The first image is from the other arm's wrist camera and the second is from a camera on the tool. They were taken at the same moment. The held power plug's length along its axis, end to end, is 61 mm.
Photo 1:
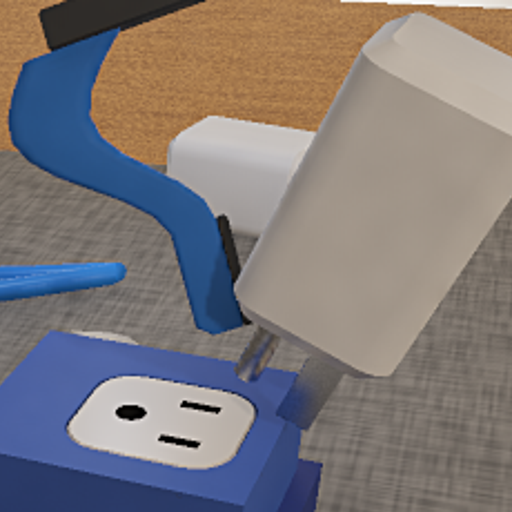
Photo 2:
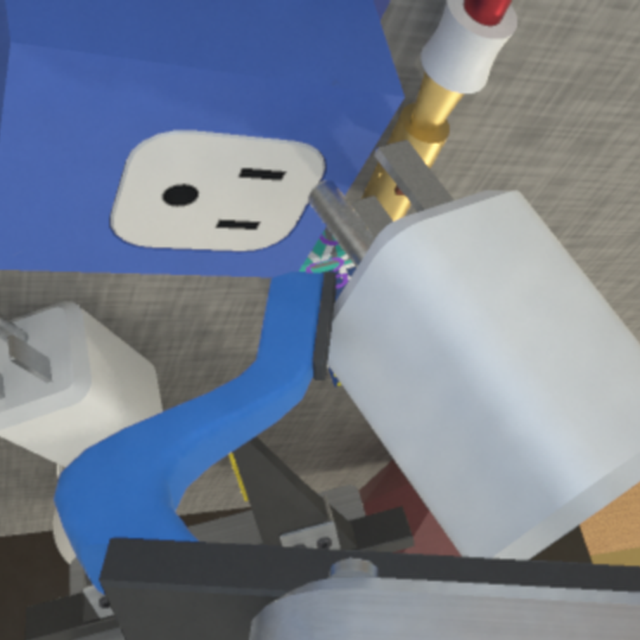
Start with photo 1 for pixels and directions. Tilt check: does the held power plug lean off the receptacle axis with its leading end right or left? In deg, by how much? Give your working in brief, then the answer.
Leading end at (274, 392)
50 mm back along its center line: (431, 132)
If it were straight, that would be at (309, 102)
The difference has a component of 124.7 px right
At about 6.86 px/mm, that's 124.7 / 6.86 = 18.2 mm
Its rear end leans asin(18.2 / 50) = 21° that way, so its leading end points left
Answer: Left, 21°

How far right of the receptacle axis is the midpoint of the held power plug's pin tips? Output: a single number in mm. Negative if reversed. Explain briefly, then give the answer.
Leading end at (274, 392), receptacle at (162, 418)
Gap along the axis ≈ 3.4 mm
Pushed straight in, it lands at (272, 408)
Its miss has a component of 108.5 px right
Scale that way ≈ 5.71 px/mm
Offset = 108.5 / 5.71 = 19.0 mm
Answer: 19.0

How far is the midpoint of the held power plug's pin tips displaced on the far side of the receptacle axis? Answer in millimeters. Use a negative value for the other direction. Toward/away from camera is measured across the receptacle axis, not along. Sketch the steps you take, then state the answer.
Photo 1: leading end at (274, 392), receptacle at (162, 418)
Photo 2: leading end at (348, 181), receptacle at (218, 198)
Let g be the gap along the axis, d the offset away from photo 1's camera, and s the offset to the right in photo 1
s ≈ 19.0 mm
In photo 1 it looks 5.5 mm out along the axis: 0.86 g + 0.5 d - 0.03 s = 5.5
In photo 2 it looks 1.0 mm out along the axis: 0.81 g - 0.58 d + 0.1 s = 1.0
Solving: g = 3.4 mm, d = 6.3 mm
Answer: 6.3

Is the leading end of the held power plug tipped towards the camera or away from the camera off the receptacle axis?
Away

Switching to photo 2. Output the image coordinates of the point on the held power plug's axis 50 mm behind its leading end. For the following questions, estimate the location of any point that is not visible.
(545, 446)

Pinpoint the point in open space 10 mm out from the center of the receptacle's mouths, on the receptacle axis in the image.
(230, 252)

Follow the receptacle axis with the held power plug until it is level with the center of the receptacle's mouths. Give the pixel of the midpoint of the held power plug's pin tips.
(343, 163)

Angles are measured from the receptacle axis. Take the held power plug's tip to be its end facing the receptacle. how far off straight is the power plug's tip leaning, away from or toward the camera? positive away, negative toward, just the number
-8°

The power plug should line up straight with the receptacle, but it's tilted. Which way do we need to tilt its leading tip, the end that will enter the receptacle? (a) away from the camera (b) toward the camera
a

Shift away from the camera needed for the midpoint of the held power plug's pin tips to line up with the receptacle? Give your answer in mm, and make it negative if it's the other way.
1.2

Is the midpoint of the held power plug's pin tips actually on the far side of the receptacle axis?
No
